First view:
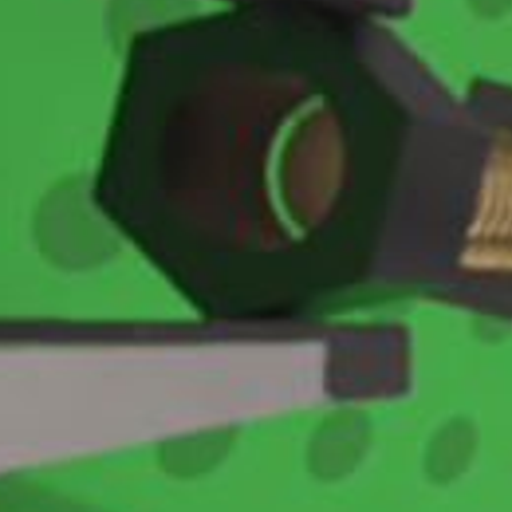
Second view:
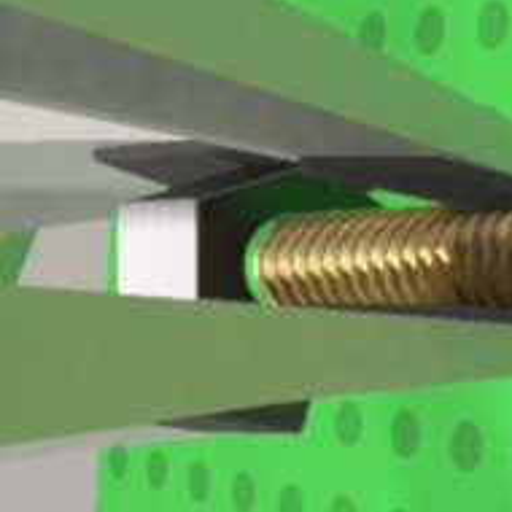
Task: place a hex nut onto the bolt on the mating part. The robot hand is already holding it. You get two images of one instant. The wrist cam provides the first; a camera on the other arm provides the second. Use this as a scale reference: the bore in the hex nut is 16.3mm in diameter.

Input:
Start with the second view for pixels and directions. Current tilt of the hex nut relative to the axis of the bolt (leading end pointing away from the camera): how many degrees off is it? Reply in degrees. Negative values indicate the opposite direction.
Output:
-0.1
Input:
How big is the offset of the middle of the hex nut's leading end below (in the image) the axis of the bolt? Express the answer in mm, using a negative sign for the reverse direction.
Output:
0
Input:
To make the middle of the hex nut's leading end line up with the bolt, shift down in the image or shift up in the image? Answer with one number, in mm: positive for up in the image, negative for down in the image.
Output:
0
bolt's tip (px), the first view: (351, 175)
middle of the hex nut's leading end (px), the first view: (350, 174)
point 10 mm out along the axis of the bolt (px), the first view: (279, 163)
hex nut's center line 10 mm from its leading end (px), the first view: (278, 162)
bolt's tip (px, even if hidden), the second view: (322, 272)
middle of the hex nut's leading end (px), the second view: (320, 271)
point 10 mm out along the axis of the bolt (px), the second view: (266, 273)
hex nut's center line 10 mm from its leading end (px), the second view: (265, 273)
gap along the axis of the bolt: 0 mm
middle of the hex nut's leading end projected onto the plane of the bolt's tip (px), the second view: (321, 271)
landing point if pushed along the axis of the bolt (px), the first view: (352, 175)
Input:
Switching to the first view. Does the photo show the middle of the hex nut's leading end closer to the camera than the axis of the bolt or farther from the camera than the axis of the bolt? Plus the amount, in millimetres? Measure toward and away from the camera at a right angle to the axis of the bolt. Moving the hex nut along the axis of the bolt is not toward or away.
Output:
0 mm
